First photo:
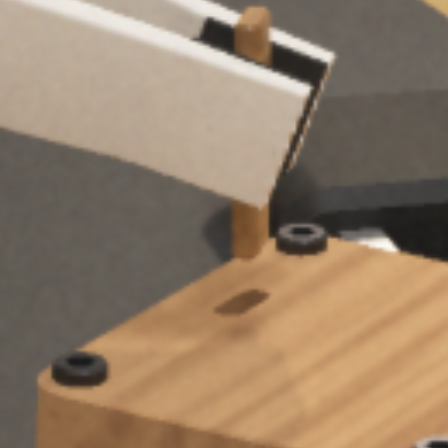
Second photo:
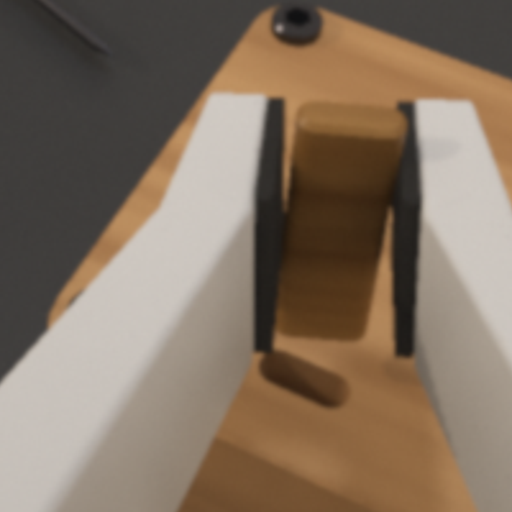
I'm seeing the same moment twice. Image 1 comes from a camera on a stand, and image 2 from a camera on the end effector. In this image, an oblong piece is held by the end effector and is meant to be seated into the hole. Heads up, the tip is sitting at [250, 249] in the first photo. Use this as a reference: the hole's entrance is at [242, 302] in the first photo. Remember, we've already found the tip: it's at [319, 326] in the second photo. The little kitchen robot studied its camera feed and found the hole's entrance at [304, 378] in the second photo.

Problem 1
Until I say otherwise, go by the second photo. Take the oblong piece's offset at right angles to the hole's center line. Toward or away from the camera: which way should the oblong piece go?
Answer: Toward the camera
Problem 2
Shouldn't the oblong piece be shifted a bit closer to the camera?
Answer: Yes
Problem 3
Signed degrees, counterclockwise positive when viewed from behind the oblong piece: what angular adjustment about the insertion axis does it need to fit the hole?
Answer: -20.9
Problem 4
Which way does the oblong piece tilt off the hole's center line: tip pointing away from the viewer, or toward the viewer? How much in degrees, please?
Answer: away, 1.7 degrees
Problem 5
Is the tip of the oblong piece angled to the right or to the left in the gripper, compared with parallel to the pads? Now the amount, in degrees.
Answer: left, 4.5 degrees
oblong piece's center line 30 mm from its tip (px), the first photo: [252, 23]
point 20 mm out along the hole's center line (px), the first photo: [247, 155]
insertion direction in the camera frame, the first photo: [-0.06, 0.97, 0.22]
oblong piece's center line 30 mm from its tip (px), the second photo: [351, 123]
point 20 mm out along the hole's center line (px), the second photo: [328, 255]
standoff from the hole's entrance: 7.6 mm
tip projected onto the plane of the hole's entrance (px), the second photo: [310, 370]
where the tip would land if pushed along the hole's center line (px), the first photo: [248, 305]
